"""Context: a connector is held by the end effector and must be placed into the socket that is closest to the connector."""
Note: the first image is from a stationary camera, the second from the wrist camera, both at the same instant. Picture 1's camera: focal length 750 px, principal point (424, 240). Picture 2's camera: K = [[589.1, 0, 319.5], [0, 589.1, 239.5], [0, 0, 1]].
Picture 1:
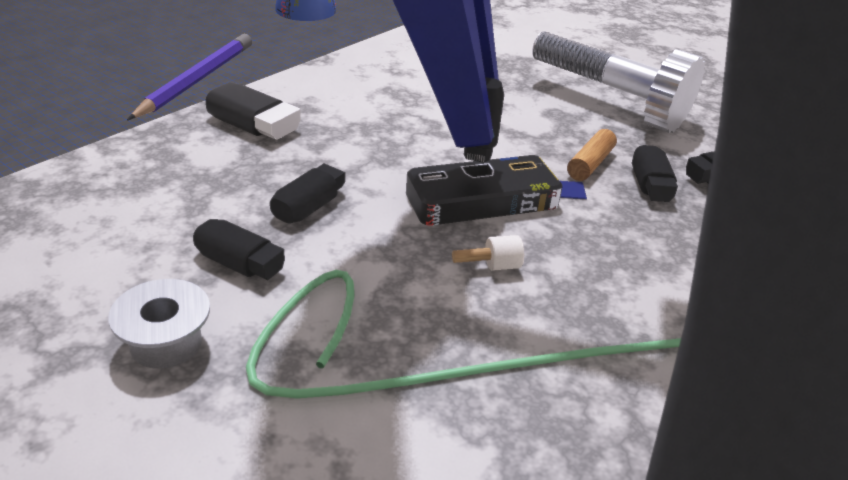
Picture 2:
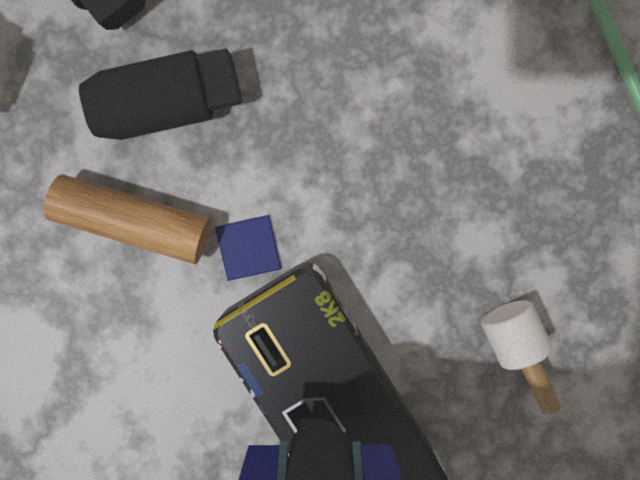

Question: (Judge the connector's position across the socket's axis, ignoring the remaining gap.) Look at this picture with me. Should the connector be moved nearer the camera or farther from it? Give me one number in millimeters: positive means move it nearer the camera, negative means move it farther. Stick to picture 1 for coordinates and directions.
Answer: -0.8 mm
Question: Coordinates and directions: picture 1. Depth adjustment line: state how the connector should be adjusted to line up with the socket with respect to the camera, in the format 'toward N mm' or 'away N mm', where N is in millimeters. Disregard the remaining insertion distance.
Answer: away 0.8 mm
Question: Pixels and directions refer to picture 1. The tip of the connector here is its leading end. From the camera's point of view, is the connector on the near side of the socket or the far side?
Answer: The near side.
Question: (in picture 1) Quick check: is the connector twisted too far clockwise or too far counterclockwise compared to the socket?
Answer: clockwise
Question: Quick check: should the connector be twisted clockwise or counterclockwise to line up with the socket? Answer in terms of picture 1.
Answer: counterclockwise
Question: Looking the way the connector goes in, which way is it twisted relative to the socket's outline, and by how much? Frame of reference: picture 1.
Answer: Clockwise, 32°
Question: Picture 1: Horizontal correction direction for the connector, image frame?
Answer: right
